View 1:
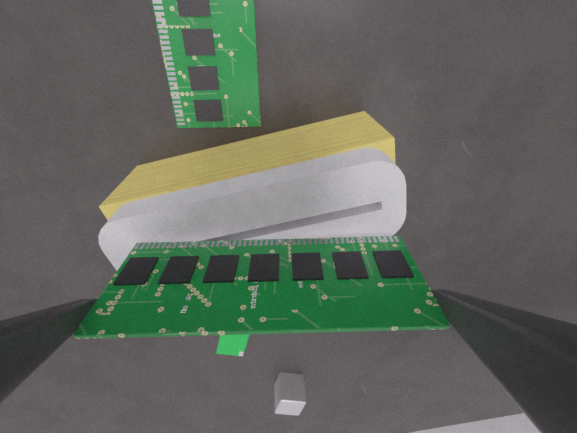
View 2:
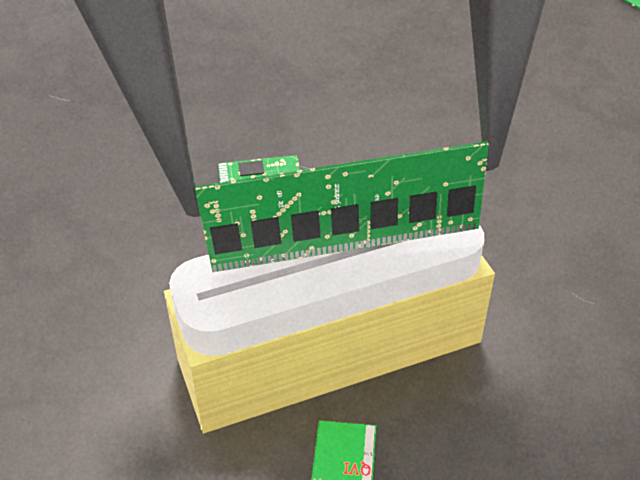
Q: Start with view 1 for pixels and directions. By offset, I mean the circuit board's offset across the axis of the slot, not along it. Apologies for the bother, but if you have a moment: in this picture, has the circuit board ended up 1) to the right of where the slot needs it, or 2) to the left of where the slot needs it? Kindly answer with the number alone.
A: 1

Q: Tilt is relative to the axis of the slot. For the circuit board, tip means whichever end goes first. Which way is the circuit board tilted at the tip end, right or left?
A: Right

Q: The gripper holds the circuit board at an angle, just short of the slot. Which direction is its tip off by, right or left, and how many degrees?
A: Right, 3 degrees

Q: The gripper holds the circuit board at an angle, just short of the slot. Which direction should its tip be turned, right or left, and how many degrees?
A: Left, 3 degrees

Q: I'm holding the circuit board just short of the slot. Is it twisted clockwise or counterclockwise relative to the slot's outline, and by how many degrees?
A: Clockwise, 11 degrees.
